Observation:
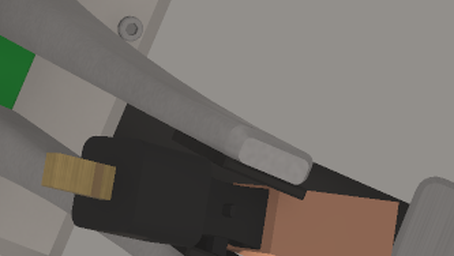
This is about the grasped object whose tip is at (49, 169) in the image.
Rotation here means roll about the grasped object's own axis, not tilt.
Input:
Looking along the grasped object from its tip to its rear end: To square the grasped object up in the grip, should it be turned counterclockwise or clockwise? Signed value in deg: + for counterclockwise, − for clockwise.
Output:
-16
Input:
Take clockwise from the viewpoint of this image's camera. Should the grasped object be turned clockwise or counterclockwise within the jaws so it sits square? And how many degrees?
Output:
Clockwise, 16°
